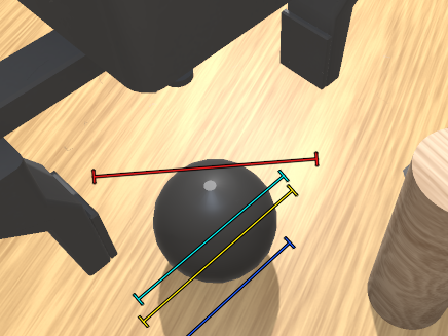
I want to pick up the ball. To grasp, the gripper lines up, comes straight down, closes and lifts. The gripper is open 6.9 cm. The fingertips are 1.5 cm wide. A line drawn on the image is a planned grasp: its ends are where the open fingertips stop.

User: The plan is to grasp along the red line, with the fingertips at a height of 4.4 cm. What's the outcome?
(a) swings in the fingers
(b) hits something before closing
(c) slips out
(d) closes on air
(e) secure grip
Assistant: d
